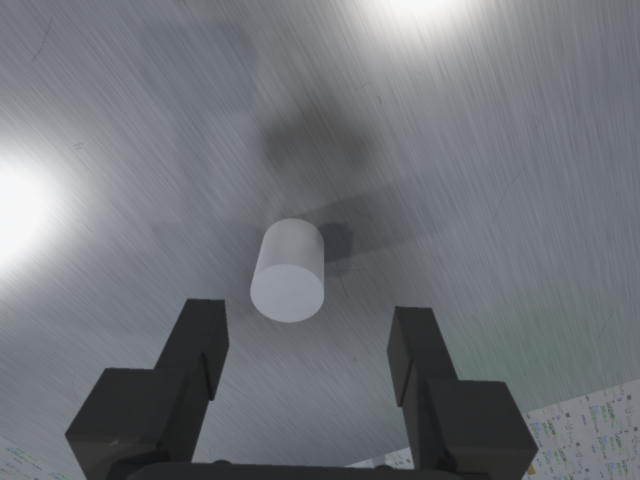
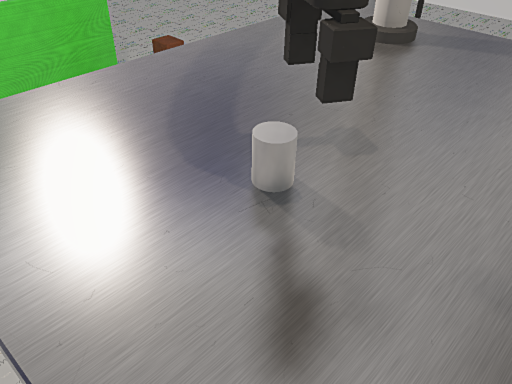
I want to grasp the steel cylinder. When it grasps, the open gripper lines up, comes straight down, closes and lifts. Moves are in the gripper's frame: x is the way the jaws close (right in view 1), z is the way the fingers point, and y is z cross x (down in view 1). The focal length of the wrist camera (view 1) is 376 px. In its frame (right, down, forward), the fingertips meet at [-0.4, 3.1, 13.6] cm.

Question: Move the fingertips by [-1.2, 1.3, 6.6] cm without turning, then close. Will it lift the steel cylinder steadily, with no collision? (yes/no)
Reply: yes

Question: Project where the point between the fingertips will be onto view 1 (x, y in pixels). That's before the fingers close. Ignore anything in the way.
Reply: [289, 255]

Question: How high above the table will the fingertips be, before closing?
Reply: 3.1 cm

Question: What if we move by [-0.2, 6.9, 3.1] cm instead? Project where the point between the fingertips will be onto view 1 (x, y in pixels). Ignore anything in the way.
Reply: [302, 382]

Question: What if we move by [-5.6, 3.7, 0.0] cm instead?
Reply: [169, 388]

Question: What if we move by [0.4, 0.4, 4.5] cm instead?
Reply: [320, 265]

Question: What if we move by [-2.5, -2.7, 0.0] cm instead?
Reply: [234, 261]
